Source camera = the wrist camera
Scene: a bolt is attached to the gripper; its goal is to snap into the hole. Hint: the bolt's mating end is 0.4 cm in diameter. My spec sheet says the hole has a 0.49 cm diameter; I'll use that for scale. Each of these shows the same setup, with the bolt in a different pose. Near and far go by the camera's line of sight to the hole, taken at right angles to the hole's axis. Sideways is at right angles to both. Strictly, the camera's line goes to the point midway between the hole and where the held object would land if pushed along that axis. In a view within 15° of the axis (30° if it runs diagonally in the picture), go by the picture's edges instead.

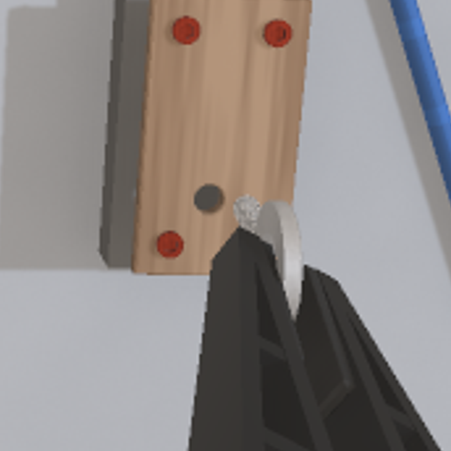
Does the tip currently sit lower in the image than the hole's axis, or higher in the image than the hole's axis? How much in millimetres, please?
higher, 3.0 mm
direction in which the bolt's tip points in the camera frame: [0.00, -0.33, 0.94]

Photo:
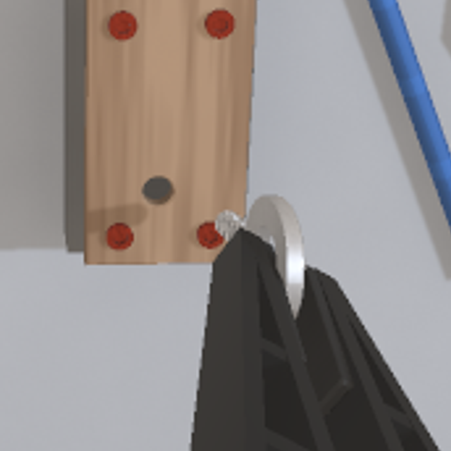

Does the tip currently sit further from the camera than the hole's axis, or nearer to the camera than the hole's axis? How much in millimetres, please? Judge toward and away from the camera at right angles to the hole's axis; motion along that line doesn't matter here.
further, 3.6 mm
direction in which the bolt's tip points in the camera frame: [-0.11, -0.18, 0.98]

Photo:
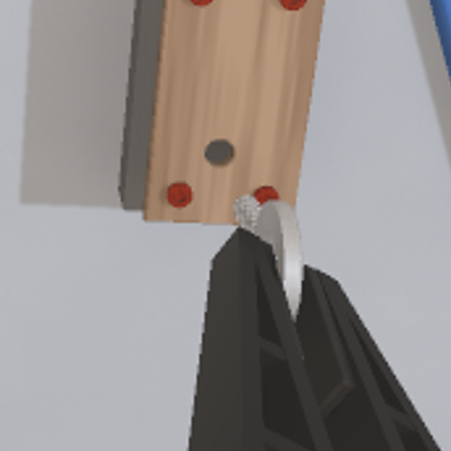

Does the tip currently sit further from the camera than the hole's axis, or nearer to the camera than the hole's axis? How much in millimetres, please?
0.0 mm
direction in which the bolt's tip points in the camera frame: [0.00, -0.33, 0.94]

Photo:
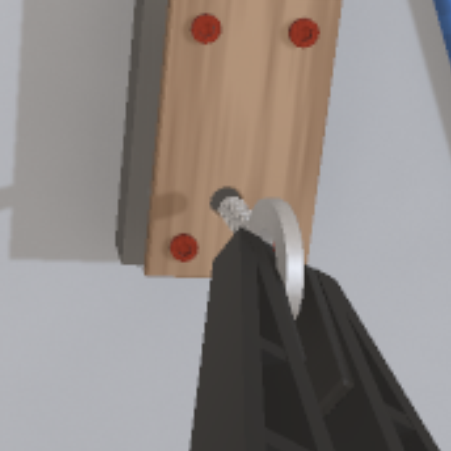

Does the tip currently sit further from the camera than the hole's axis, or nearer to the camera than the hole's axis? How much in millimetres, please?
nearer, 1.9 mm
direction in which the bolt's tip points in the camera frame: [-0.09, -0.31, 0.95]

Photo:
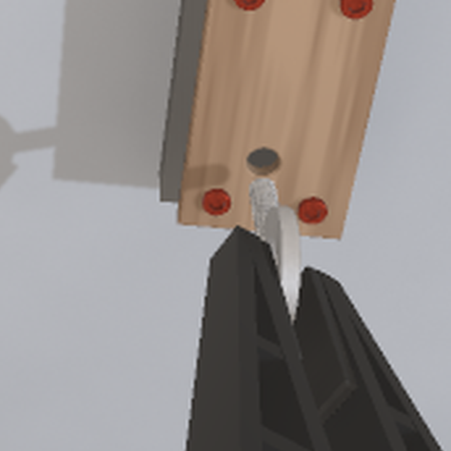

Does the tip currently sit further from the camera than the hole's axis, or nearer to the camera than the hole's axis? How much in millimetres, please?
further, 0.9 mm
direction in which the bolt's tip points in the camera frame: [0.08, -0.51, 0.86]

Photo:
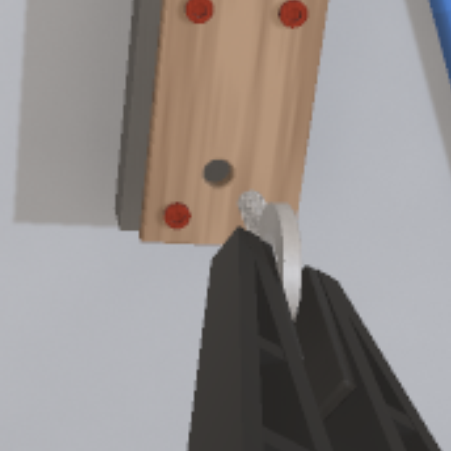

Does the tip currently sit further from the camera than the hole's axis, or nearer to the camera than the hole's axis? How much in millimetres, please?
nearer, 1.3 mm
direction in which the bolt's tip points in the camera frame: [0.02, -0.38, 0.92]

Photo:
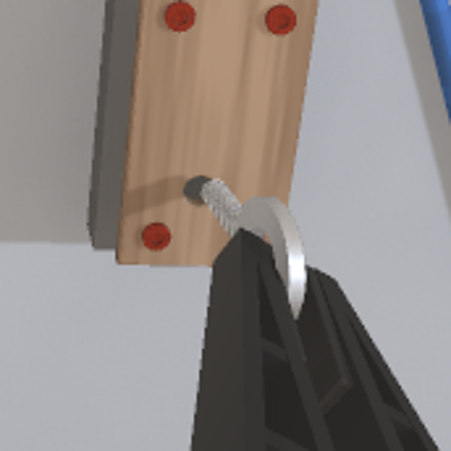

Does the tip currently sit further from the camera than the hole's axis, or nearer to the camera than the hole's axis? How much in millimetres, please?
nearer, 1.3 mm
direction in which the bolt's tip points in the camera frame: [-0.21, -0.43, 0.88]

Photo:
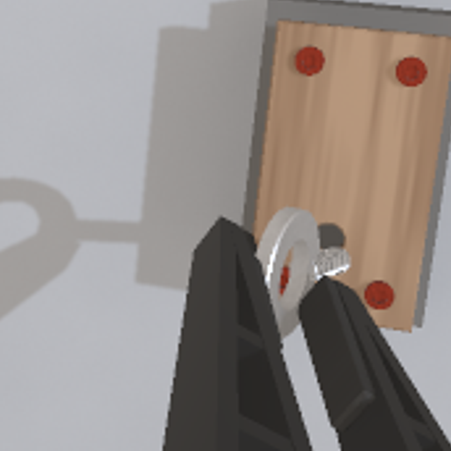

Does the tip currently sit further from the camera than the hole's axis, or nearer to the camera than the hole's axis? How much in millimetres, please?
further, 0.5 mm
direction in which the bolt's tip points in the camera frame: [0.58, 0.02, 0.81]
